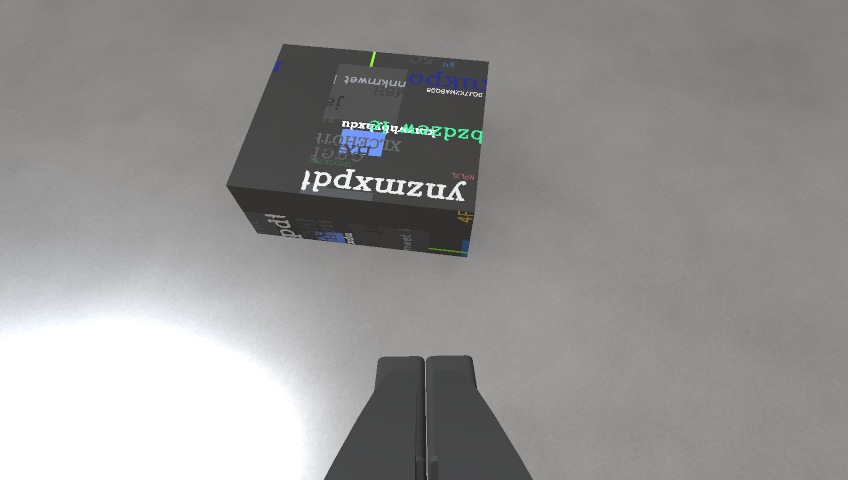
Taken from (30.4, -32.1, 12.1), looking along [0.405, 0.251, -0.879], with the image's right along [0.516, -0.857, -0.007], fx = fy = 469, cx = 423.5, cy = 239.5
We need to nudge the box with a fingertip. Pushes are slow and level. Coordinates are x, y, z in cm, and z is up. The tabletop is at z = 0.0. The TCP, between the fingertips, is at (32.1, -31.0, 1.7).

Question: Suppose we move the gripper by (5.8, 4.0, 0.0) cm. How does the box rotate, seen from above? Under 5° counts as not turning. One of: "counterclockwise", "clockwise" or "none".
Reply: counterclockwise

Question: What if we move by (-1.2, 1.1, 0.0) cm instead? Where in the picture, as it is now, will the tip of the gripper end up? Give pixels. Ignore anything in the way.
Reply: (350, 410)
